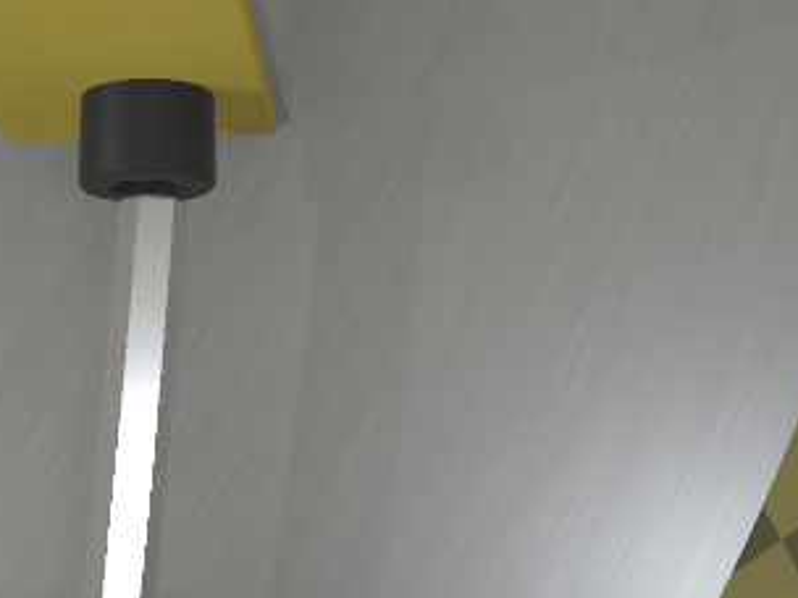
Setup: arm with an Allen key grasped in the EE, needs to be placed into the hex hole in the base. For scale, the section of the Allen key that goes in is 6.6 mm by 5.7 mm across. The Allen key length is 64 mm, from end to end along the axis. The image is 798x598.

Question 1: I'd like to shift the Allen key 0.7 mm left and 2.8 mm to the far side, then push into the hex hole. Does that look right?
Not yet. That move goes the wrong way. Tilt the Allen key's back end 4 degrees right and 3 degrees to the near side, pivoting on its tip. Twist it 15 degrees counterclockwise, as seen from its back end. Shift the Allen key 0.7 mm left and 2.8 mm to the near side. Then slide it straight in.
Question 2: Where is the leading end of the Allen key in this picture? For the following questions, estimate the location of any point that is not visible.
(154, 199)
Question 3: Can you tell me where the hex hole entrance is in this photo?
(147, 188)
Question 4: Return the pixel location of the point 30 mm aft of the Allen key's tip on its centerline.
(127, 507)
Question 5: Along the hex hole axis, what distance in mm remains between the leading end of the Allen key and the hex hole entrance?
0.4 mm
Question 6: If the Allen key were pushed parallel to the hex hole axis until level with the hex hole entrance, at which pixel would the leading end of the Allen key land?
(154, 195)
